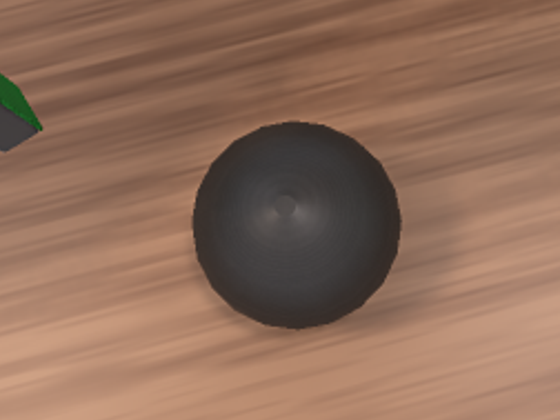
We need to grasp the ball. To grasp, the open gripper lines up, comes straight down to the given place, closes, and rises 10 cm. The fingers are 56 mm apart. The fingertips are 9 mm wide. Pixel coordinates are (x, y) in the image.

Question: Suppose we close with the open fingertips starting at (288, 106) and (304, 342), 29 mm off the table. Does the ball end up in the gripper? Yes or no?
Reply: Yes
